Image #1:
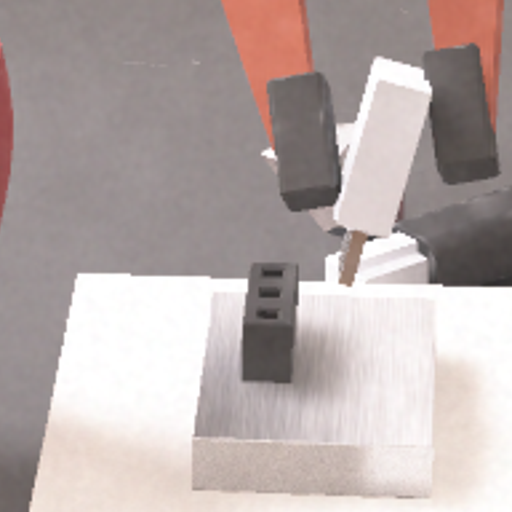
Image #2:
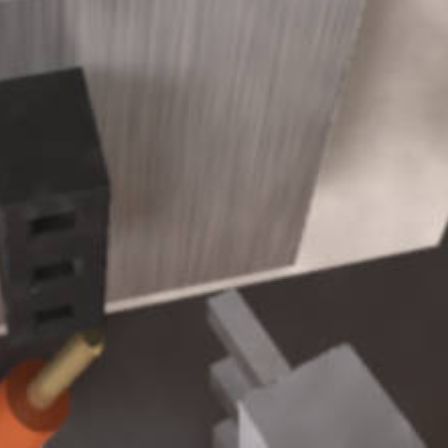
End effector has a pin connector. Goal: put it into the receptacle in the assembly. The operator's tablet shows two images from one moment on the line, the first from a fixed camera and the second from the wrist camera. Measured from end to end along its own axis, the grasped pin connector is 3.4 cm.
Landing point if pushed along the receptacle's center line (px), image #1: (343, 313)

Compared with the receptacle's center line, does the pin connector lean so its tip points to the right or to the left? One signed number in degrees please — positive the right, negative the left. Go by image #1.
-15

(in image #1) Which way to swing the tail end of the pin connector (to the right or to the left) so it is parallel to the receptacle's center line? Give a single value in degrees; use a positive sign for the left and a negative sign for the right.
15
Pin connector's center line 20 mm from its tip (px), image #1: (378, 158)

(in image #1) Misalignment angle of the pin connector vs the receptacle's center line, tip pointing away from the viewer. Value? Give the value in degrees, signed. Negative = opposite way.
-14
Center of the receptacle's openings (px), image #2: (56, 275)
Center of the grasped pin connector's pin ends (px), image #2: (223, 369)

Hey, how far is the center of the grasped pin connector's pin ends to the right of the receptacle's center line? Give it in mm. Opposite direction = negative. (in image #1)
12.0

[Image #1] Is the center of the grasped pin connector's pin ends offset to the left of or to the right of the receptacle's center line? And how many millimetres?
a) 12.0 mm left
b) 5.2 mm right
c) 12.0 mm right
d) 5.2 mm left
c
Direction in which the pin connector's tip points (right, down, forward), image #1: [-0.26, 0.94, 0.23]
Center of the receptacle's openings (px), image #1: (271, 292)

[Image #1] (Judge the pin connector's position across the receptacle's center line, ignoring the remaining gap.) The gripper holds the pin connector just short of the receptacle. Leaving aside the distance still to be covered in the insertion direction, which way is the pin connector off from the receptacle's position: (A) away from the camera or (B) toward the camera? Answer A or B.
B

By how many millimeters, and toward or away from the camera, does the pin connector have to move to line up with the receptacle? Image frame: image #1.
7.6 mm away from the camera.
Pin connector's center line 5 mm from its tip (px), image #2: (257, 421)
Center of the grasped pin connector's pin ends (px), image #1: (344, 275)
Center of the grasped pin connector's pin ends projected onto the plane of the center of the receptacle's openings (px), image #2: (200, 285)

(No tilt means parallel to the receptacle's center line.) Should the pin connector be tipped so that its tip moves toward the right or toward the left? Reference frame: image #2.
Its tip should move toward the right.

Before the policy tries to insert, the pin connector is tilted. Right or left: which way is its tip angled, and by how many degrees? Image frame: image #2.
Left, 16 degrees

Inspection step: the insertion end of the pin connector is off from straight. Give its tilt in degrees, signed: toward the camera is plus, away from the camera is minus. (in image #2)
-13°
